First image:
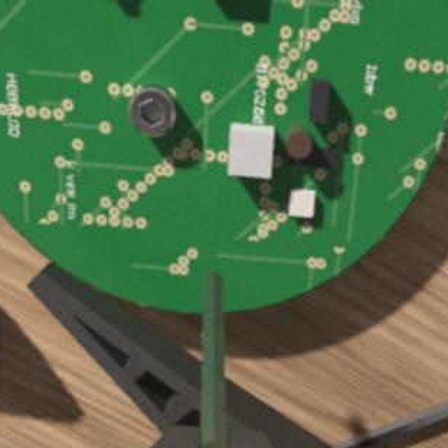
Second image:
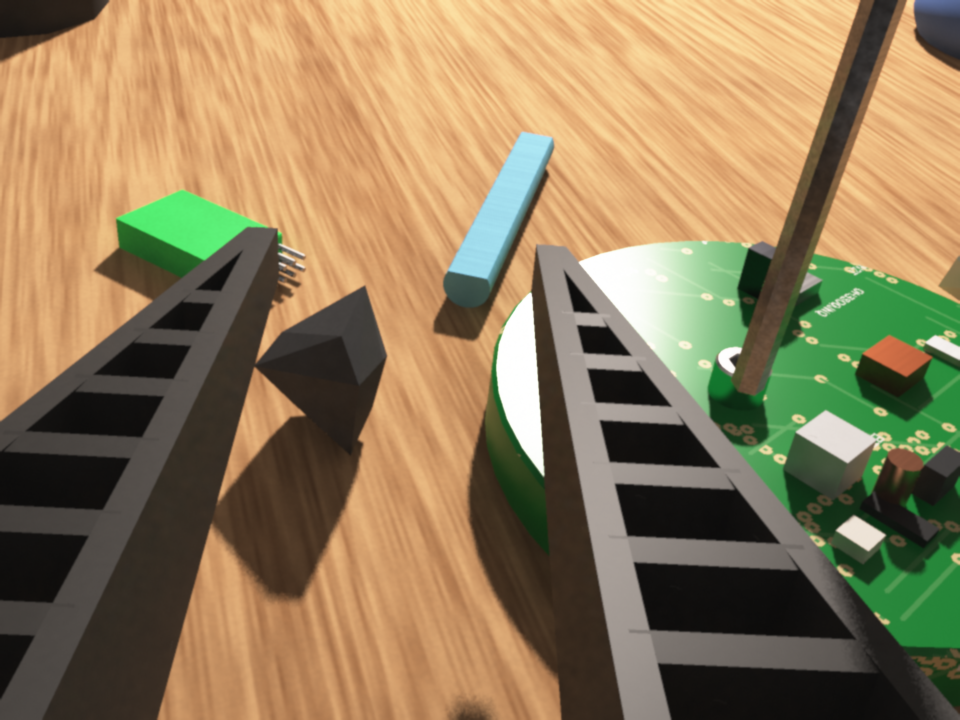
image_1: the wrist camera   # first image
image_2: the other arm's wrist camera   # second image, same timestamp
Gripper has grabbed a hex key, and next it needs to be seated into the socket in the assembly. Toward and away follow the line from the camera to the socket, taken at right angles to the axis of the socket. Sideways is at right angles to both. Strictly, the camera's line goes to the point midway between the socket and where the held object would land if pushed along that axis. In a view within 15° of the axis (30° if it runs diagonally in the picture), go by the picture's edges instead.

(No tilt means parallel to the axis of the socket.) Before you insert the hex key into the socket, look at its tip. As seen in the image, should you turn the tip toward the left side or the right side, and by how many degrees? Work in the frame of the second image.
The right side, 2.0 degrees
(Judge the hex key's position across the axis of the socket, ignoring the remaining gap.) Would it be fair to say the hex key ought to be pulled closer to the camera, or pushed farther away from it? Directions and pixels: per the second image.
pushed
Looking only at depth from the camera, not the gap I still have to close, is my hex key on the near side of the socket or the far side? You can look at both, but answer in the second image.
It's on the near side.
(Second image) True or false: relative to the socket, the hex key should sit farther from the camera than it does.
True
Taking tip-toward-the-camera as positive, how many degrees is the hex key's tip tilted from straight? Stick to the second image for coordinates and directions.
-3.1 degrees
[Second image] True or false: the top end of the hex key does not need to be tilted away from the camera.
False
